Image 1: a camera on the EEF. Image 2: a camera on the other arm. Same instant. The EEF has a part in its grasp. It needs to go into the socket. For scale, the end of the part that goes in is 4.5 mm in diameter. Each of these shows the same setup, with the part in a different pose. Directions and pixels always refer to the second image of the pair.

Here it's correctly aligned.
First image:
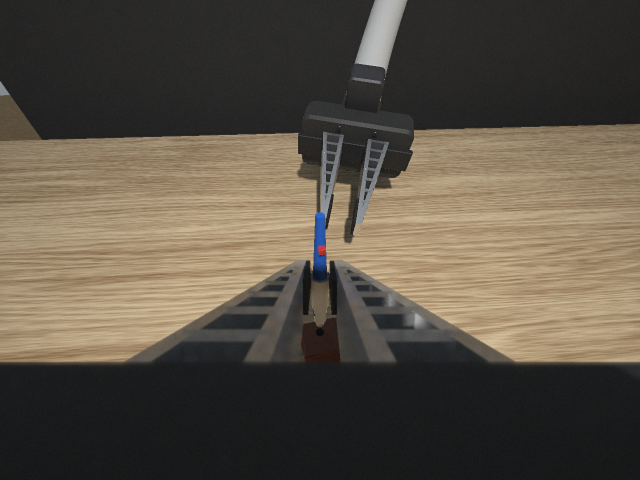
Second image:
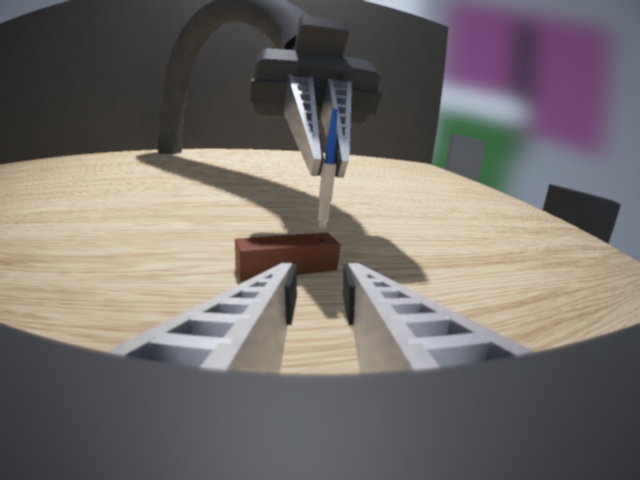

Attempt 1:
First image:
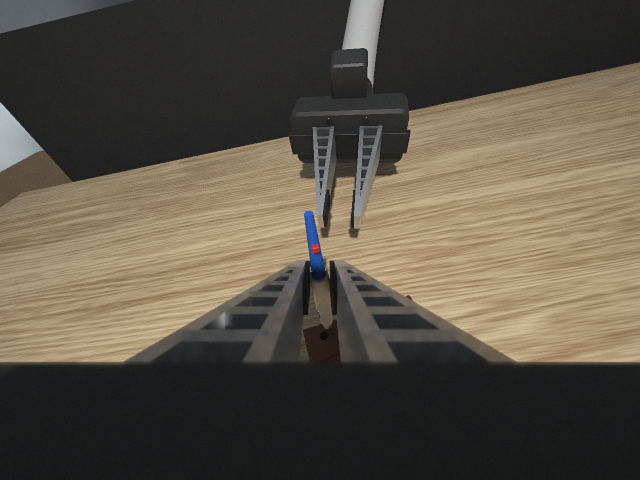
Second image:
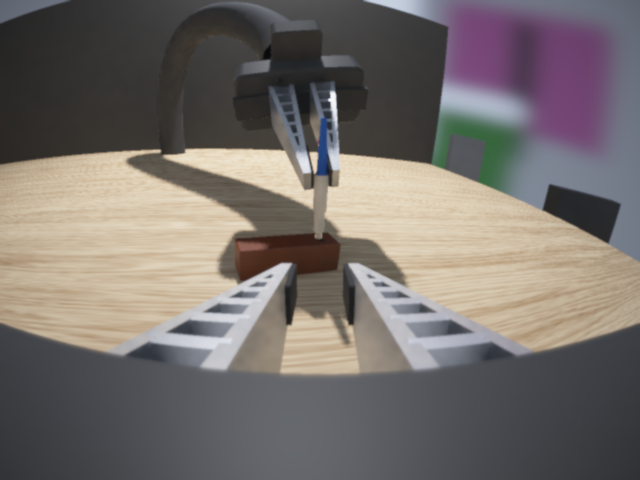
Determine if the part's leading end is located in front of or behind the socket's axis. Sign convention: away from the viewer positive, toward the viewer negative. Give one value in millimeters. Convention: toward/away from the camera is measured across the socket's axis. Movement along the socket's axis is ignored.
-5

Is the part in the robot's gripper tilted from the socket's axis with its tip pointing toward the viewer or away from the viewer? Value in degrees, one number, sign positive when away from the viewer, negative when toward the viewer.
3

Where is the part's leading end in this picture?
[318, 237]

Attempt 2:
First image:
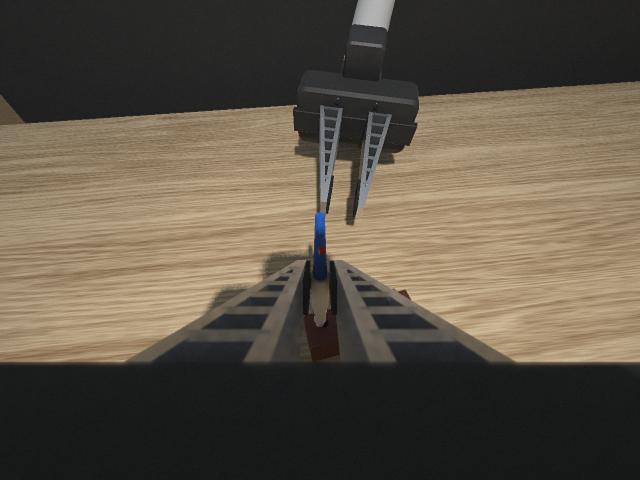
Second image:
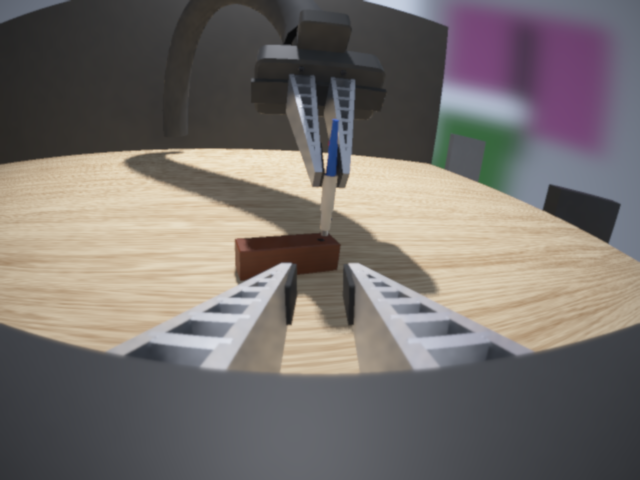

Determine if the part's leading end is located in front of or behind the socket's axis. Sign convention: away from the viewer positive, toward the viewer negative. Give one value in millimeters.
2

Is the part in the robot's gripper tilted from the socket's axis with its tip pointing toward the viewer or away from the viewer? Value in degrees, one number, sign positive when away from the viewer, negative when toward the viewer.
6

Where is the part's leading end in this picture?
[324, 234]

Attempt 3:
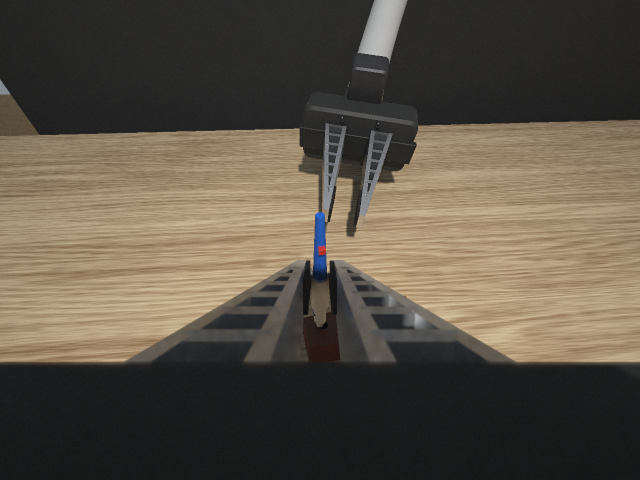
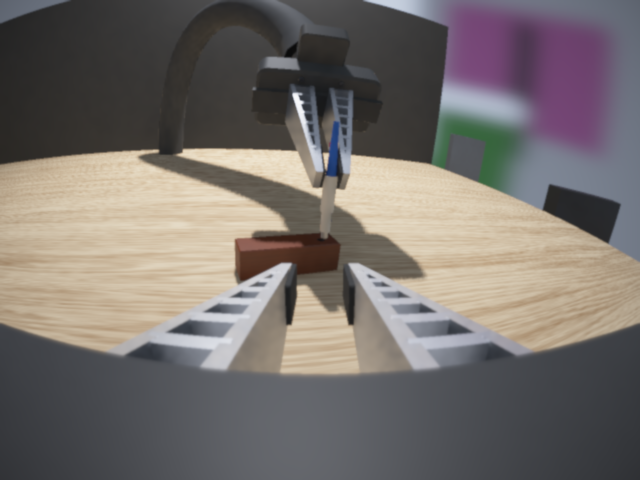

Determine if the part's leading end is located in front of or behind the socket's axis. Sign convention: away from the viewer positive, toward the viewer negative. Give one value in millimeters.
1

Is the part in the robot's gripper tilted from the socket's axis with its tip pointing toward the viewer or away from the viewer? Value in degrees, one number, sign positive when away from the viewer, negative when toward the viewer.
0

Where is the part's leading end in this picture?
[323, 237]

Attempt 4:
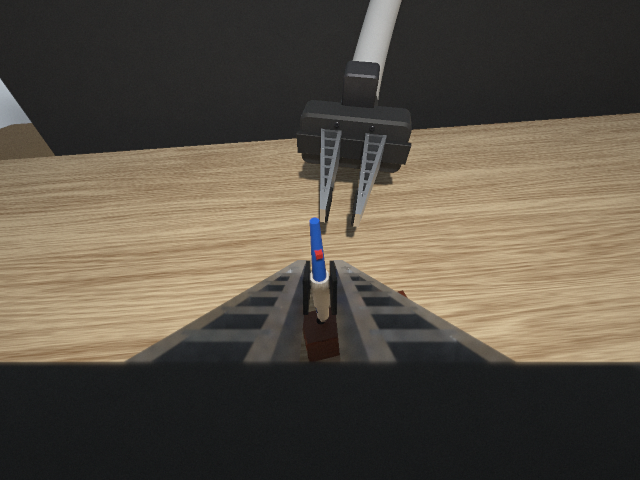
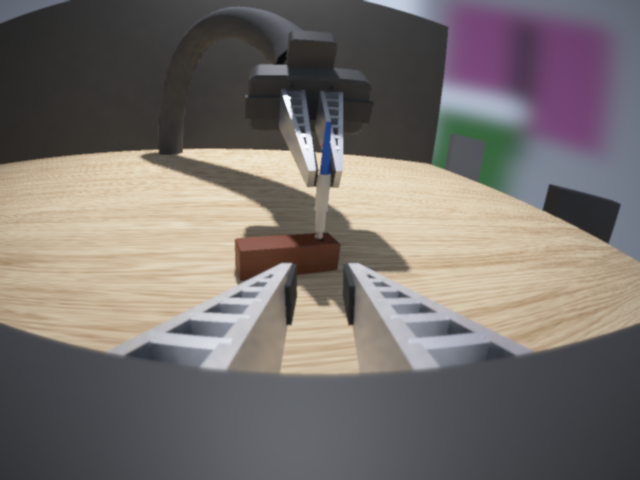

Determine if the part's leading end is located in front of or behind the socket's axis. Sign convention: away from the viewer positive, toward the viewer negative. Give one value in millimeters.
0

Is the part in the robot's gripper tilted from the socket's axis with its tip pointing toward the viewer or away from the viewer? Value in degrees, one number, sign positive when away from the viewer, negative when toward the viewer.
-7

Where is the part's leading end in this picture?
[318, 237]
